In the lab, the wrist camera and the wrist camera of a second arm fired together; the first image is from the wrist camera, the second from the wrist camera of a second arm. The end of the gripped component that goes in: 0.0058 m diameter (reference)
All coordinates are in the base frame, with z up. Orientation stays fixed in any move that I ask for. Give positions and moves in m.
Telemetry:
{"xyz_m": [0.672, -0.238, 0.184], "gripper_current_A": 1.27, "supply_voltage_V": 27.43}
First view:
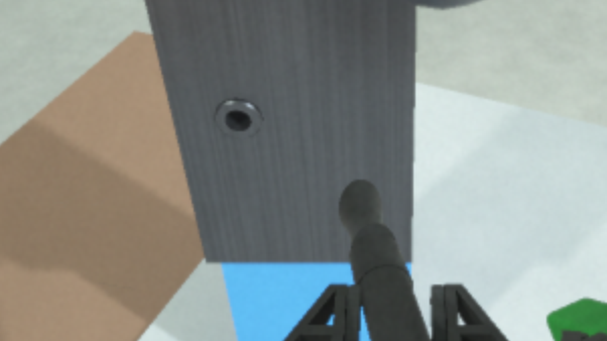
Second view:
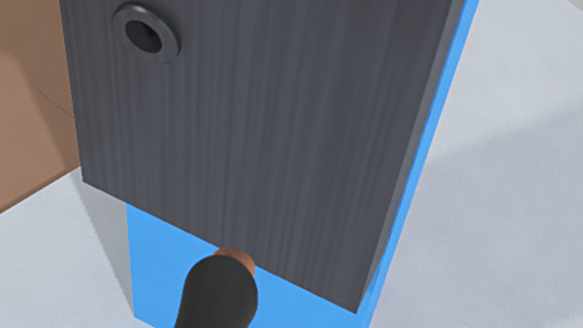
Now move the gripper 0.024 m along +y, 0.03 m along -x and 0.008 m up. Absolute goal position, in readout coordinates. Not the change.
[0.642, -0.214, 0.192]
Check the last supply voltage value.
27.43 V
